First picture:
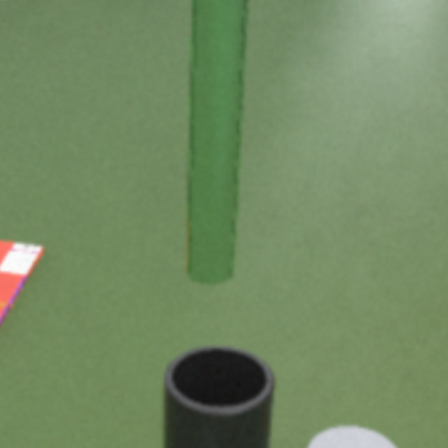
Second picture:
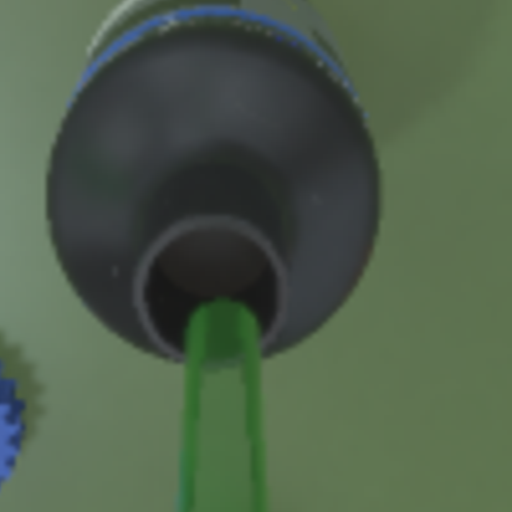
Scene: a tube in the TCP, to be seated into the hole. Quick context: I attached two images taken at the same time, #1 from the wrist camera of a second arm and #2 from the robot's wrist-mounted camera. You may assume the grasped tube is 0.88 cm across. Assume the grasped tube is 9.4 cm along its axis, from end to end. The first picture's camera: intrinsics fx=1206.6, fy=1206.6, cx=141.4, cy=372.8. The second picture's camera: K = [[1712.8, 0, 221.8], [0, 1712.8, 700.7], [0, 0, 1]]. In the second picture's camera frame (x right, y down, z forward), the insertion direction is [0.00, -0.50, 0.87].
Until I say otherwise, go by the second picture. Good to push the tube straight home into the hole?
Yes. It's lined up and straight, so slide it straight in.

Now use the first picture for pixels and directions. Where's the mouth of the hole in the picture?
(219, 377)

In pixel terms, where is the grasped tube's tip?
(210, 271)

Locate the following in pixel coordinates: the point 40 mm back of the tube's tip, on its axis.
(217, 60)

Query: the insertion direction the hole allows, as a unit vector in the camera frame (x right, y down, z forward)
[0.00, 0.79, 0.61]

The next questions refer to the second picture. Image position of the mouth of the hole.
(212, 294)

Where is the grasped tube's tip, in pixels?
(223, 335)

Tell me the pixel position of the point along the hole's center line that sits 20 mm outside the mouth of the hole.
(211, 341)

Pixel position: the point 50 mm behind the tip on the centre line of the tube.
(222, 496)

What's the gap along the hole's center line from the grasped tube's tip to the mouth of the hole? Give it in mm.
25 mm

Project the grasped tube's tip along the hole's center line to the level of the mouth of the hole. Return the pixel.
(223, 276)

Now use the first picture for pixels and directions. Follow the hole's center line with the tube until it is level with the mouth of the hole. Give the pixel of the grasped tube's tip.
(206, 381)
